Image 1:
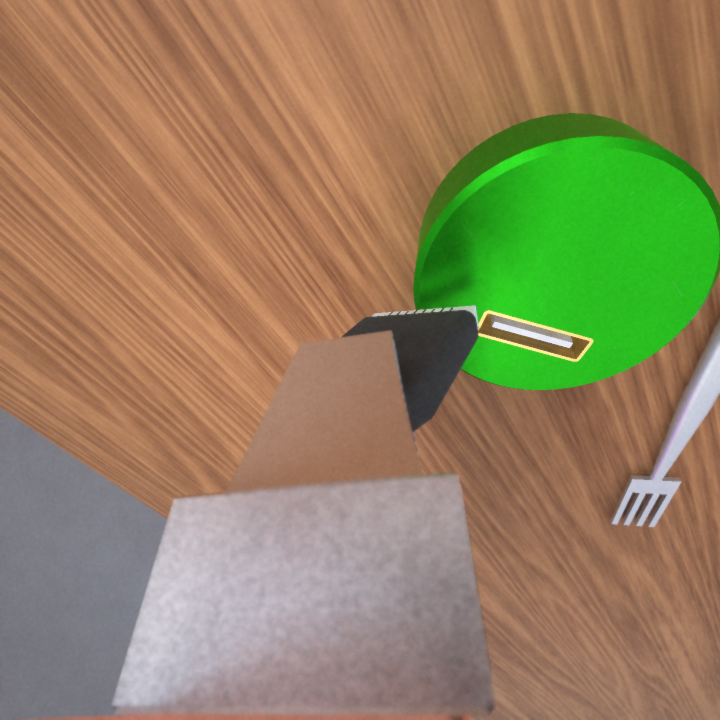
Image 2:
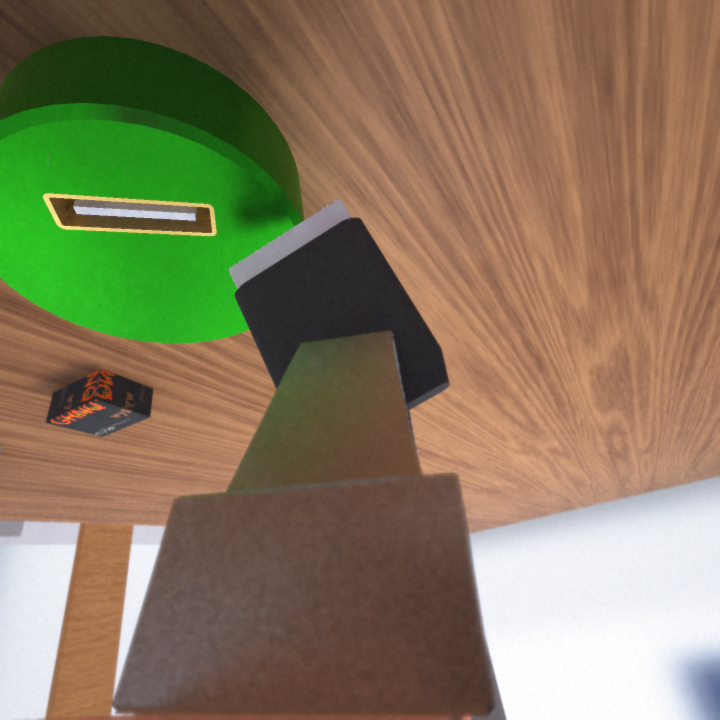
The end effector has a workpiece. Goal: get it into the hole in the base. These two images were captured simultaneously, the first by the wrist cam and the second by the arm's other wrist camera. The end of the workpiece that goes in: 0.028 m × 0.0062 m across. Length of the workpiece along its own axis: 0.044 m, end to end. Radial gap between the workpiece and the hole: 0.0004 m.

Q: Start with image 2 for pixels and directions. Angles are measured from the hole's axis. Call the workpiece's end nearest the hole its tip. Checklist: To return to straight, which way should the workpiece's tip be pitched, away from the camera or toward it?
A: The tip should be pitched 3° away from the camera.
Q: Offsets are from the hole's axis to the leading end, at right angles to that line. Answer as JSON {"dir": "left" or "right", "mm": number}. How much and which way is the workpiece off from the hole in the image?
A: {"dir": "right", "mm": 30.2}
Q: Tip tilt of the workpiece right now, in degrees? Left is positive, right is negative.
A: +20°
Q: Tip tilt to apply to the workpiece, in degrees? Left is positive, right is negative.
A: -20°
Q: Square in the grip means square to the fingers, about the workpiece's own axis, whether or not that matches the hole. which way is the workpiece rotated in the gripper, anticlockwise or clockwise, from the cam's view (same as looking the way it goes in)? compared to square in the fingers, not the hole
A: anticlockwise
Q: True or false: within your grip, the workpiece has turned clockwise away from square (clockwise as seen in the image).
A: False
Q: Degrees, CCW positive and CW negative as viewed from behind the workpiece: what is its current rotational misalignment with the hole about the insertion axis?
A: 31°
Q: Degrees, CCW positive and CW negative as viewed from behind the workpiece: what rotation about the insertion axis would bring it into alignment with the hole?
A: -31°
